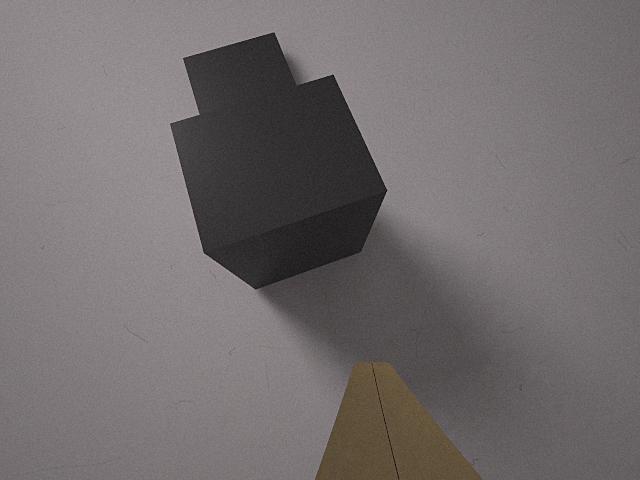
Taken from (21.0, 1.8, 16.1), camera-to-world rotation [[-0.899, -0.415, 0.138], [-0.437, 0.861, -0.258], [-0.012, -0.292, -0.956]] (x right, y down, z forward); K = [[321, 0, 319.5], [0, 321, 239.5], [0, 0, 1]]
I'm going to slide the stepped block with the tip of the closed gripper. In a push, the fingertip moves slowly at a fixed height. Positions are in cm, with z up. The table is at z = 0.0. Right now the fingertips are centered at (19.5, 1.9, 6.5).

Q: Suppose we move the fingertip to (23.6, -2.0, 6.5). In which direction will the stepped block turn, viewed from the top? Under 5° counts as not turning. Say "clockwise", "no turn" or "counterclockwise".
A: no turn

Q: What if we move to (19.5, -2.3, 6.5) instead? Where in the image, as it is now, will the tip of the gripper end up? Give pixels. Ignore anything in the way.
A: (423, 239)

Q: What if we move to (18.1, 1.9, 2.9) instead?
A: (391, 377)

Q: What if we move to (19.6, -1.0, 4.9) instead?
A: (393, 282)

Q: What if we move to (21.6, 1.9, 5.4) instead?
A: (304, 333)

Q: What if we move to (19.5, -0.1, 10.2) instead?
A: (442, 280)

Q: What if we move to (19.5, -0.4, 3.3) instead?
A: (382, 305)
